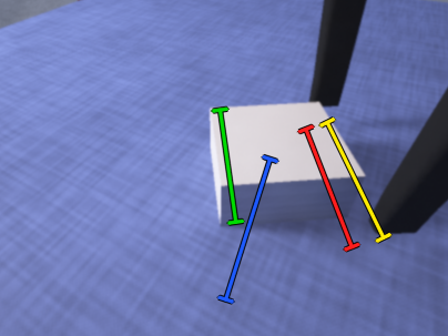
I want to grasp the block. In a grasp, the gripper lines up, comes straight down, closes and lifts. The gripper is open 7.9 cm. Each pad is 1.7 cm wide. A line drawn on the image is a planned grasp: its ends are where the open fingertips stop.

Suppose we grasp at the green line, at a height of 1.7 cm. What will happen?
It's held firmly, and lifts cleanly.
